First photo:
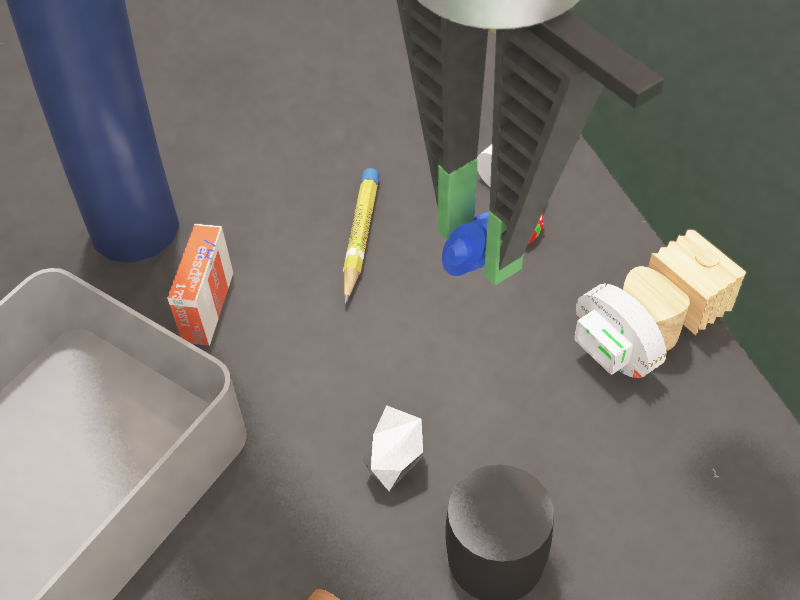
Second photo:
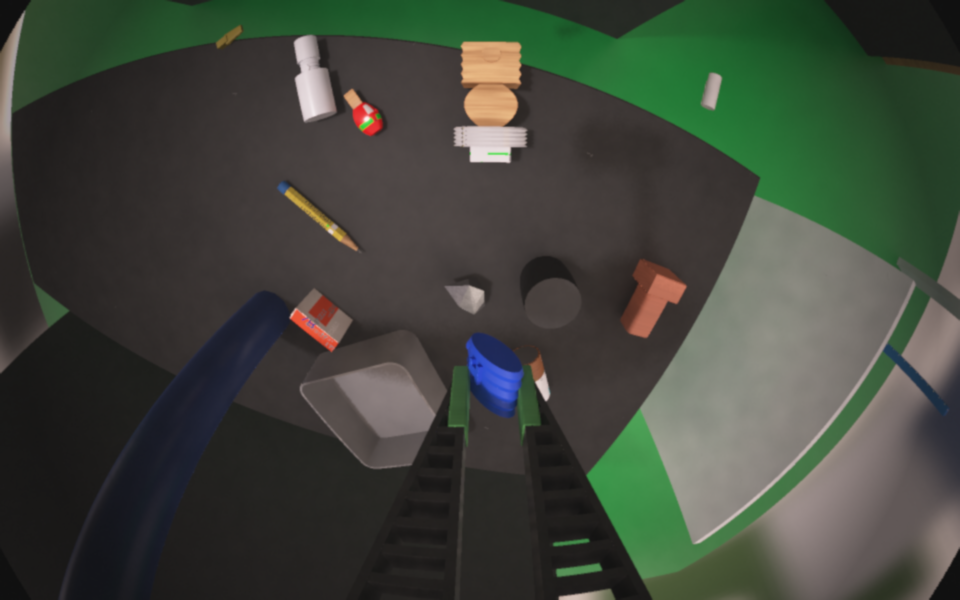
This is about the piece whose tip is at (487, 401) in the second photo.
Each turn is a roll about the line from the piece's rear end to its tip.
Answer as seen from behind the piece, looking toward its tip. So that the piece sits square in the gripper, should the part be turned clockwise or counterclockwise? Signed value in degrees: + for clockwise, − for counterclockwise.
26.9
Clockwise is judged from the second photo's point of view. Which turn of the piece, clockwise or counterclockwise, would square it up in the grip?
clockwise
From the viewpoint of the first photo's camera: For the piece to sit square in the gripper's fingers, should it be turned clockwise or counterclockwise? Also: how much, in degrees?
counterclockwise, 26.9 degrees
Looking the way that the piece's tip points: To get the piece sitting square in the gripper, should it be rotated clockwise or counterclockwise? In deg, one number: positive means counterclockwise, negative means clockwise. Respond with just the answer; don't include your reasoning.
-26.9
